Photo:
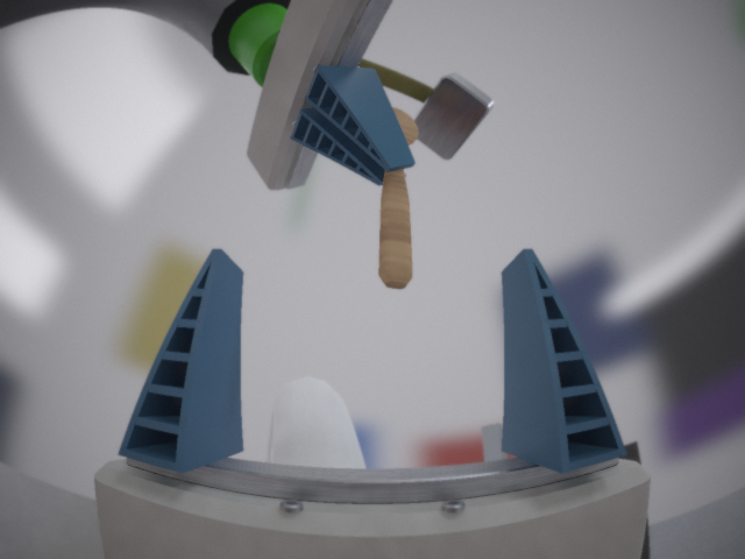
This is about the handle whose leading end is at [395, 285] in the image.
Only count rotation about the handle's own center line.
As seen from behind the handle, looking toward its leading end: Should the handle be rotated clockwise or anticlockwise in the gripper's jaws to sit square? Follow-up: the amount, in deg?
Anticlockwise, 14°
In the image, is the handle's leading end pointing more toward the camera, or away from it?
Toward
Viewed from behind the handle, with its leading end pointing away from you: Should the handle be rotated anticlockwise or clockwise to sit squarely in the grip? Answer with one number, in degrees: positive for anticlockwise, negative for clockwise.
14
